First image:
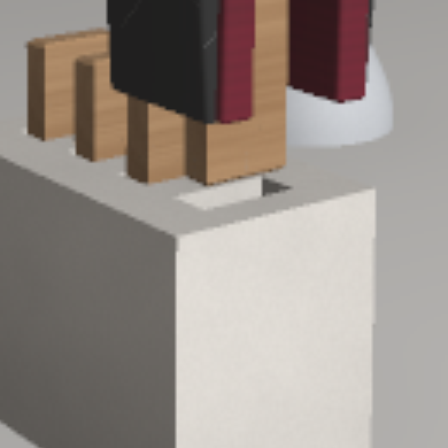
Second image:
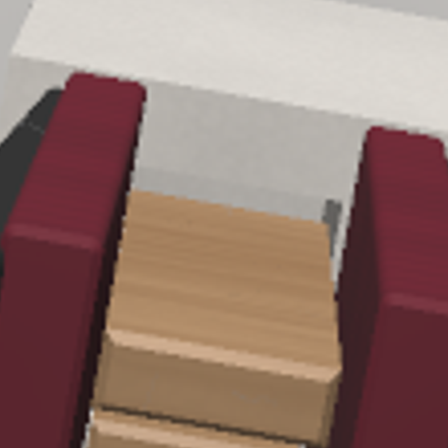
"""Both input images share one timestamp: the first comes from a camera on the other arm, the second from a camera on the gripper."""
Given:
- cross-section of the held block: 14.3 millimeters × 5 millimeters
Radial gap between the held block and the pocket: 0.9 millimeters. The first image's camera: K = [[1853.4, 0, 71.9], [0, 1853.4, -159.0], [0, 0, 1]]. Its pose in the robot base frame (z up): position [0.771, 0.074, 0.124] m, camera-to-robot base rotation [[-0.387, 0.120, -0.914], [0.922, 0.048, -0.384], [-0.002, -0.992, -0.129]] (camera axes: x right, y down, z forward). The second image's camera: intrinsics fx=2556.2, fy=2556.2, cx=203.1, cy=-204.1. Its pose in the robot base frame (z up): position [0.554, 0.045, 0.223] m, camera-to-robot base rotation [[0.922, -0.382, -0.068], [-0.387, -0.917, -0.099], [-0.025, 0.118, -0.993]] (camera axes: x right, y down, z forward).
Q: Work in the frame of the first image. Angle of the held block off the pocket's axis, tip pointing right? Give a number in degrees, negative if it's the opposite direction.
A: 0
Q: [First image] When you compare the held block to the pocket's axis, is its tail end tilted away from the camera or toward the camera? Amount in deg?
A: 0 degrees
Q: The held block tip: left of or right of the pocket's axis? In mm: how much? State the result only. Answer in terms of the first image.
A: right, 0.2 mm
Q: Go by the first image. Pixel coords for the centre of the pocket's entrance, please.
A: (234, 192)
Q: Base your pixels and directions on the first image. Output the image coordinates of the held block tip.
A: (235, 174)
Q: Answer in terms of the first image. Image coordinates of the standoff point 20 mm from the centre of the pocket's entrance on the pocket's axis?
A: (235, 53)
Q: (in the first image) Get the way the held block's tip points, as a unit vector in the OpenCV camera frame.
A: [0.01, 0.99, 0.13]
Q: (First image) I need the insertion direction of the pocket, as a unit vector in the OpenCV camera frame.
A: [0.00, 0.99, 0.13]
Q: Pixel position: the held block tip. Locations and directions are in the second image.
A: (222, 237)
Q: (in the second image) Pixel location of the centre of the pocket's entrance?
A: (226, 227)
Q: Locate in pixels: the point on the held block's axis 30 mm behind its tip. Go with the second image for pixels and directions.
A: (216, 381)
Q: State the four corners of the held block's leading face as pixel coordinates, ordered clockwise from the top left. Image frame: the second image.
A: (138, 196), (316, 228), (307, 278), (129, 246)
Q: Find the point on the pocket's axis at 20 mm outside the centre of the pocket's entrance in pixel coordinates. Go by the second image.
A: (221, 315)
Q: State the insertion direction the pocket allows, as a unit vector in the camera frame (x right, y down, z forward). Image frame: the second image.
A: [0.02, -0.12, 0.99]
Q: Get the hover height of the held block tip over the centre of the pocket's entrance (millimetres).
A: 2.6 mm
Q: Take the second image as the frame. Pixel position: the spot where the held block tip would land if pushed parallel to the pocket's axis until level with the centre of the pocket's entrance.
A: (223, 226)
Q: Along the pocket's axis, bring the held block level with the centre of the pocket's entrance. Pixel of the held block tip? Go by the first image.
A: (235, 192)
